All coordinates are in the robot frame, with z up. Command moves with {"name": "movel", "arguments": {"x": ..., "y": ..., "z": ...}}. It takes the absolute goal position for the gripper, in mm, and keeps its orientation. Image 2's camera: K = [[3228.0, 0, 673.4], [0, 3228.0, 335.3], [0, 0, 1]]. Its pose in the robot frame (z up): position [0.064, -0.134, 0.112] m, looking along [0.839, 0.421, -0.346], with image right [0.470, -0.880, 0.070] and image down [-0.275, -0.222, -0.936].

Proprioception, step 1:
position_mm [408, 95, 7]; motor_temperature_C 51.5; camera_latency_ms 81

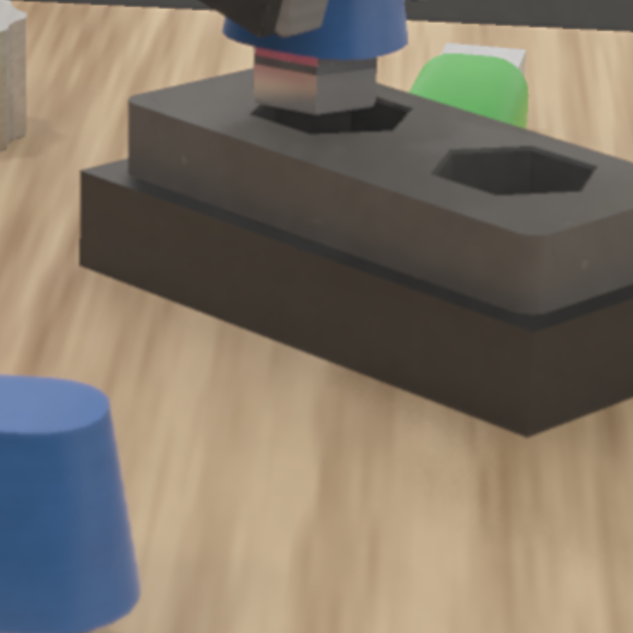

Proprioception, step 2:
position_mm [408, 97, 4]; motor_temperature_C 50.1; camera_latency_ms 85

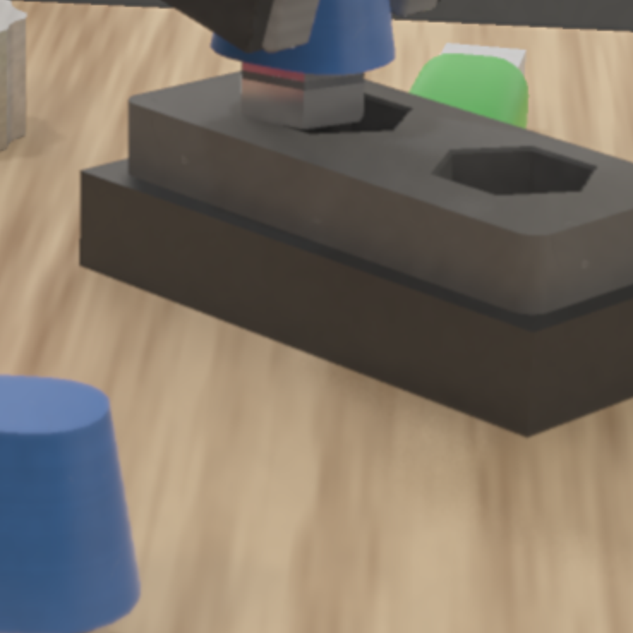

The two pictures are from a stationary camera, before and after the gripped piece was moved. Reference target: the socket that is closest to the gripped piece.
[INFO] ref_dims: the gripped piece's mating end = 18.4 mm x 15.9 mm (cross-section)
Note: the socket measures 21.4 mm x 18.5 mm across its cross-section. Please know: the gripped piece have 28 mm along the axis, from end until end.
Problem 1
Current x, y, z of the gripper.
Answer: [408, 97, 4]
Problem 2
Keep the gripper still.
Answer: {"name": "movel", "arguments": {"x": 408, "y": 97, "z": 4}}
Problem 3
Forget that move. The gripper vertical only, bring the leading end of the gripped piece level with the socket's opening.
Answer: {"name": "movel", "arguments": {"x": 408, "y": 97, "z": 4}}
